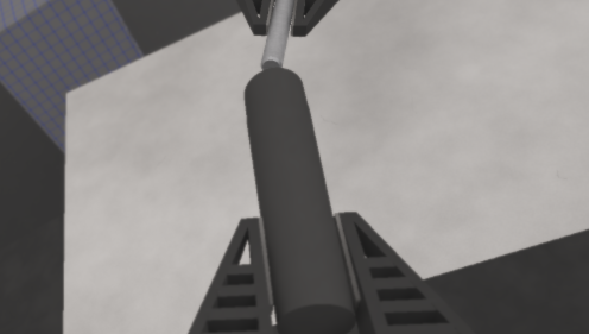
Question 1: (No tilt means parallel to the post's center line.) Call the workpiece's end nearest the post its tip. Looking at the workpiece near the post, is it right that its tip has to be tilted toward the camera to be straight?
Yes
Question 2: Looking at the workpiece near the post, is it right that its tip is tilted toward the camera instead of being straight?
No
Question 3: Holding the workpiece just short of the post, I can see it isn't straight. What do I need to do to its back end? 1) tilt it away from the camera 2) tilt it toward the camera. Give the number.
1
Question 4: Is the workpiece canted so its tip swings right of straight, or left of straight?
Left
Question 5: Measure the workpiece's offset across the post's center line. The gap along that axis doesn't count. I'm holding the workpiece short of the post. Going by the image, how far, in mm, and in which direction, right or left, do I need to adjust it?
2.2 mm, left
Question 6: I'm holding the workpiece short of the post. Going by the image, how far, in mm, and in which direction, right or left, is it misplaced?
2.2 mm, right
